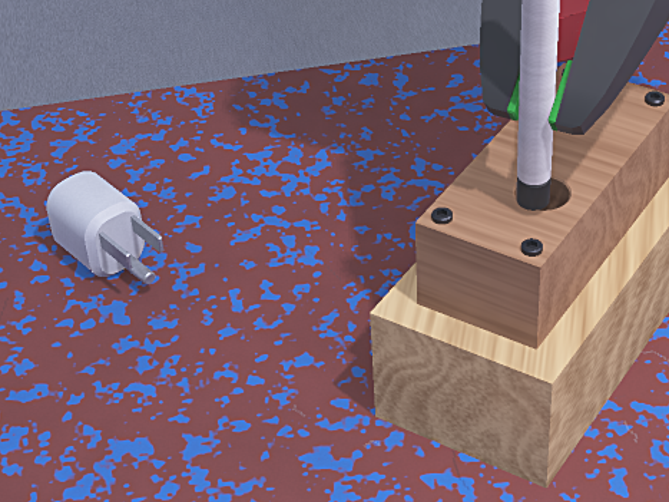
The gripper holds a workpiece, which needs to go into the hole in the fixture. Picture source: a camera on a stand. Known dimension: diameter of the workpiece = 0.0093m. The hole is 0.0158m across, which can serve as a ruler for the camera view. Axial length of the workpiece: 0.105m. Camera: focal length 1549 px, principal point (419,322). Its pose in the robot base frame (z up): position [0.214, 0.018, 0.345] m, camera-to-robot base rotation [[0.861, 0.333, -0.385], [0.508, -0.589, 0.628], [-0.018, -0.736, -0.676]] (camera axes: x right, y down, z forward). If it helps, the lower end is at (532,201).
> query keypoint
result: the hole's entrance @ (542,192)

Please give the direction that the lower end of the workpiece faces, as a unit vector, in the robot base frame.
[-0.04, 0.08, -1.00]
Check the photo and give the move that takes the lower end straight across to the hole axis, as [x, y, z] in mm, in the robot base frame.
[-0.9, 7.5, 0.0]
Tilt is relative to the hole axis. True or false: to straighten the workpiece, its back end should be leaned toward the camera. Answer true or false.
false
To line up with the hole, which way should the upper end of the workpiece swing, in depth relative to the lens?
Away from the lens
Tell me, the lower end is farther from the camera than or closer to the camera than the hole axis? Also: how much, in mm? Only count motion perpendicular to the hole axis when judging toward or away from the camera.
closer, 7.2 mm
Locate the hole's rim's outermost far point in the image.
(542,175)
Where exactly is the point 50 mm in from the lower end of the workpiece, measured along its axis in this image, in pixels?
(538,58)
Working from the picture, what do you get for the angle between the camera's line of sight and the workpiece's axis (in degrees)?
47 degrees
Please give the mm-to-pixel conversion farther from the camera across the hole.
2.2
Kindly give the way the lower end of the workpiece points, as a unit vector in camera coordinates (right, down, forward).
[0.03, 0.67, 0.74]
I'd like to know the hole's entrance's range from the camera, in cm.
44.4 cm
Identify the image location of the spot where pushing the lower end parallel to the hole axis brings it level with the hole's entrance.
(532,207)
